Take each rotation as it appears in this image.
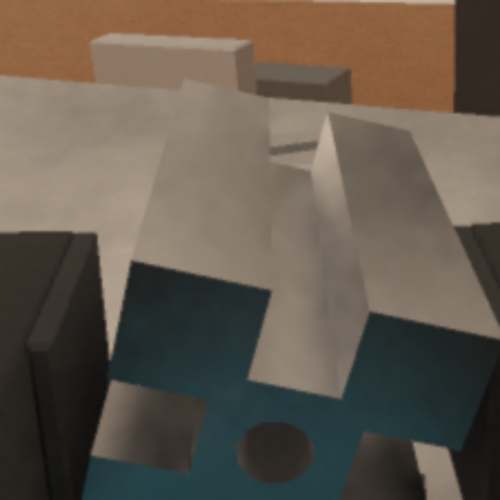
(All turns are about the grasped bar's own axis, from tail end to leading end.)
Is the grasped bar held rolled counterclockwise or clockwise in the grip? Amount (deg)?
15° clockwise

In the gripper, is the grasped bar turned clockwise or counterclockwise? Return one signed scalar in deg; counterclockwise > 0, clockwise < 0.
-15

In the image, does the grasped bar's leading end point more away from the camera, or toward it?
Away
